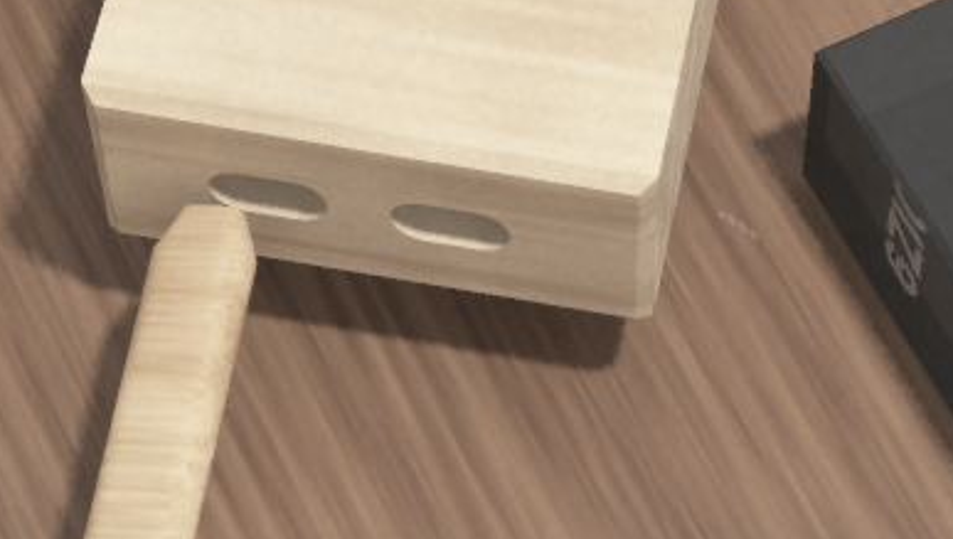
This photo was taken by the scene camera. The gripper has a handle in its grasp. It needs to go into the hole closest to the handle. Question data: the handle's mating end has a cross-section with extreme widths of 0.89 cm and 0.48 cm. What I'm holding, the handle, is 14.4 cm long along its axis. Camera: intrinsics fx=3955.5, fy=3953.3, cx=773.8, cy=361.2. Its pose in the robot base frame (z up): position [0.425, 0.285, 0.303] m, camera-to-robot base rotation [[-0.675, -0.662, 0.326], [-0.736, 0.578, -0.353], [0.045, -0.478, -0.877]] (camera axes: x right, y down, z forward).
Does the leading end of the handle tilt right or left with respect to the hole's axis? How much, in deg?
left, 2°
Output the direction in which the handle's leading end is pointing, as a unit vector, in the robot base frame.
[0.62, -0.78, 0.11]
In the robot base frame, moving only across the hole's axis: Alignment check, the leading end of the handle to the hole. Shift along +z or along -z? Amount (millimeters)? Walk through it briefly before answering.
Move right ≈ 3.8 mm, along [-0.77, -0.60, -0.20]
Move farther from the camera ≈ -2.4 mm, along [0.16, 0.12, -0.98]
z: 3.8 × -0.2 + -2.4 × -0.98 = 1.6 mm
Final answer: +z, 1.6 mm
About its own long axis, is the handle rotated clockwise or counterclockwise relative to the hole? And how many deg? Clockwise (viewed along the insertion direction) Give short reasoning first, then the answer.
Across its leading end, its midline runs from (185, 212) to (244, 214)
Matched to the hole, that would run from (183, 208) to (246, 218)
So it's rolled about 16° counterclockwise
Final answer: counterclockwise, 16°
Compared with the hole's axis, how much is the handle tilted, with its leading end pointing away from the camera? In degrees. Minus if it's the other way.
-6
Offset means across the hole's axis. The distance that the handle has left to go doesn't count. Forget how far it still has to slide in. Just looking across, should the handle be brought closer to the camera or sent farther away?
closer
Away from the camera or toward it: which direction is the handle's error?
Away from the camera.
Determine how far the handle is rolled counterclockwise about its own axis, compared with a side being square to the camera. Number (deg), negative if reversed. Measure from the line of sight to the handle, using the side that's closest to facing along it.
28
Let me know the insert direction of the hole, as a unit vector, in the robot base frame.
[0.62, -0.79, 0.00]
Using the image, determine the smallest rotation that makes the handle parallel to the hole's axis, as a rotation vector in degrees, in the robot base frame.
[5, 4, -1]
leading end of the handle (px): (214, 213)
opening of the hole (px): (267, 196)
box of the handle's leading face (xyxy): [183, 205, 246, 221]
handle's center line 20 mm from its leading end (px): (162, 437)
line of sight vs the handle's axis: 67°
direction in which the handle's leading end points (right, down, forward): [0.16, -0.91, 0.38]
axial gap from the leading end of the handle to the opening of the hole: 1.4 mm
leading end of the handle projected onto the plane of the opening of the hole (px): (218, 198)
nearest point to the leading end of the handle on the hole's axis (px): (264, 211)
